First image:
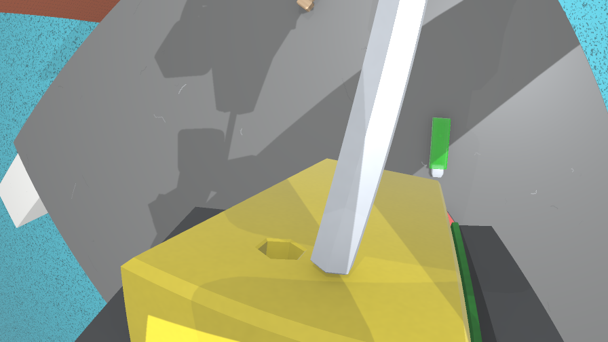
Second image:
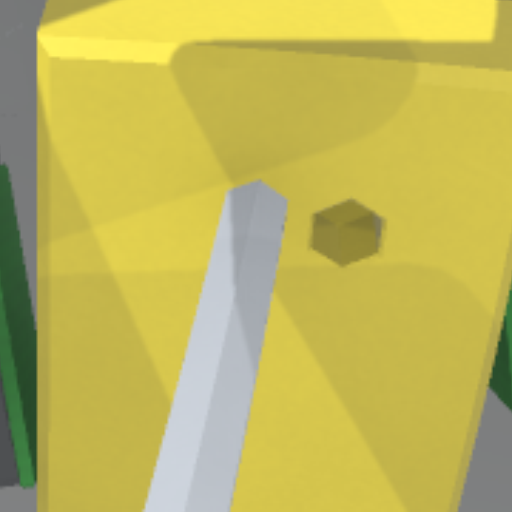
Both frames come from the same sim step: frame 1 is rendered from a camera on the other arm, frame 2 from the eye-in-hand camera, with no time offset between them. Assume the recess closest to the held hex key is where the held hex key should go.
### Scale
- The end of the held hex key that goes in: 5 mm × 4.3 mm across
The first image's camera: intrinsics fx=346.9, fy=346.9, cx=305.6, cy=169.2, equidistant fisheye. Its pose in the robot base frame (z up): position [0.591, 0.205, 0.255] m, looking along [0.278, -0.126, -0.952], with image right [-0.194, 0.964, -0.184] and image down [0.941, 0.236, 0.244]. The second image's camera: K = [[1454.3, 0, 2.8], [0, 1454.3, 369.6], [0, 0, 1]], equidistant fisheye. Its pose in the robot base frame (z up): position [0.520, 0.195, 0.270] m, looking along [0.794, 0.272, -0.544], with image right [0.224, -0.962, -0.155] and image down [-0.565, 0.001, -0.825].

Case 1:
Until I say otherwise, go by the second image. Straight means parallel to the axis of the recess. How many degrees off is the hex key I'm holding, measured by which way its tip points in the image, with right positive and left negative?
6°
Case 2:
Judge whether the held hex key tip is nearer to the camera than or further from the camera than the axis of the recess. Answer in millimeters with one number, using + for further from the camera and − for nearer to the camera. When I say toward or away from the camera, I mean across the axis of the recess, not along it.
-3.2
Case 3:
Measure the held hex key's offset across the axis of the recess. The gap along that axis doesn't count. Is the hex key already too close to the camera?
Yes
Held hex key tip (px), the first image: [331, 264]
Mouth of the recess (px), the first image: [281, 248]
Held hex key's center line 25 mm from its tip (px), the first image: [396, 34]
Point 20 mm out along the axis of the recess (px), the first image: [303, 80]
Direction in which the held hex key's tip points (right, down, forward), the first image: [-0.24, 0.94, 0.24]
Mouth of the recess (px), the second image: [346, 235]
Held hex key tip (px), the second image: [256, 208]
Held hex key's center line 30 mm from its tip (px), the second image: [193, 488]
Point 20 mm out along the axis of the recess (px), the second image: [361, 409]
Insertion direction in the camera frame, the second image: [0.15, -0.61, 0.78]
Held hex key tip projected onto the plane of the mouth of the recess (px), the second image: [256, 201]
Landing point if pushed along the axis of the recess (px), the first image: [330, 271]
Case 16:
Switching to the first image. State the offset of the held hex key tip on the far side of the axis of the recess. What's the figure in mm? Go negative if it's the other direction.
-4.0
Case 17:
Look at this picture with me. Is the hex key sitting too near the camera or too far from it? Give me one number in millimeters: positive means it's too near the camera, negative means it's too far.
+4.0 mm
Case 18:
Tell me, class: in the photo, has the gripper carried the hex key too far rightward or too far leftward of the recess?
It has carried it too far rightward.
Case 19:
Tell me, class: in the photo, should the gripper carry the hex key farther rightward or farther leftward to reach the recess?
It should carry it farther leftward.
